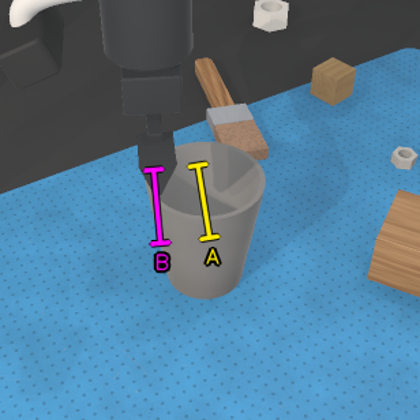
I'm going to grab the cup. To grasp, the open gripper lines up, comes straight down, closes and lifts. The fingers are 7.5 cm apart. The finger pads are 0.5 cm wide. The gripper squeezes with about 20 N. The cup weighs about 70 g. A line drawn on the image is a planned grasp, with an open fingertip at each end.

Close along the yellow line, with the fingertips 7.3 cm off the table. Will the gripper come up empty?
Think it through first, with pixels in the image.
Open fingertips: (197, 165) and (209, 237)
Way in: a finger hits the cup at (194, 144).
Answer: Yes
